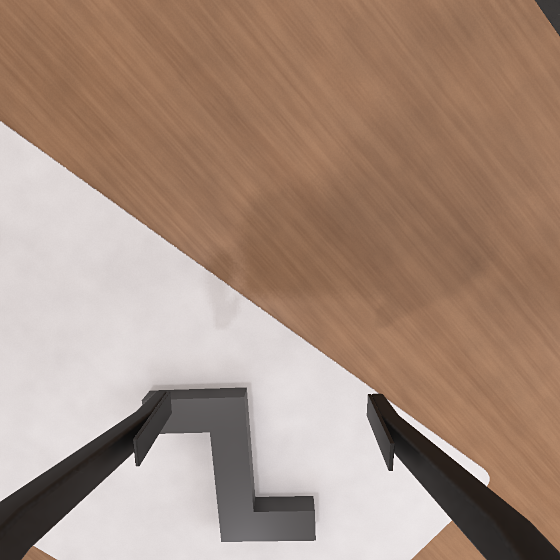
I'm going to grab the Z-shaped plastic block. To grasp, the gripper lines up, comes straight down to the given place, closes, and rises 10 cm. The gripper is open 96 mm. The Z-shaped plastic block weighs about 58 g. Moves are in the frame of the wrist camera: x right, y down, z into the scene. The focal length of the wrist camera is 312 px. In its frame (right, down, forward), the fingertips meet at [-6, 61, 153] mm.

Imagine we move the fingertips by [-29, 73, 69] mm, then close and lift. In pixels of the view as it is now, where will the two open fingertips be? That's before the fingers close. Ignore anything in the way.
[163, 466] and [298, 468]

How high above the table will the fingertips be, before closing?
9 mm

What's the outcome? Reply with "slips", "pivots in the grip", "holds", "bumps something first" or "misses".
holds
